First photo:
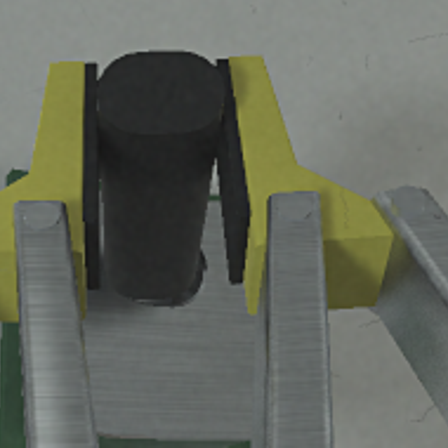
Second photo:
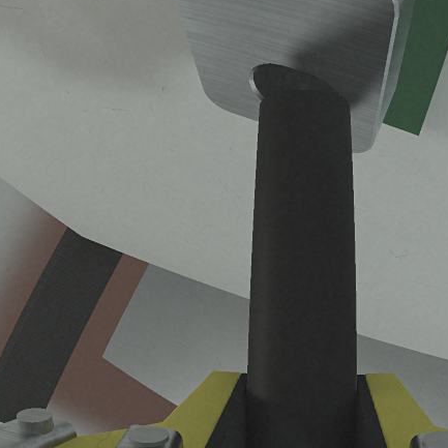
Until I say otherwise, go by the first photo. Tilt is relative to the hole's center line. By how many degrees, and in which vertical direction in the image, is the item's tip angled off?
3° down
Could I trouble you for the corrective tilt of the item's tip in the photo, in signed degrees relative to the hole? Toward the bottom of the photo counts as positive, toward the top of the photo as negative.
-3°
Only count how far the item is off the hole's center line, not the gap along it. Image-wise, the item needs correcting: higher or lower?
Higher
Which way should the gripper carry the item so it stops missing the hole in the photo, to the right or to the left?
It should carry it to the right.
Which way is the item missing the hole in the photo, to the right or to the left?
It's missing it to the left.
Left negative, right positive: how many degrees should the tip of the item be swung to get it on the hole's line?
-22°
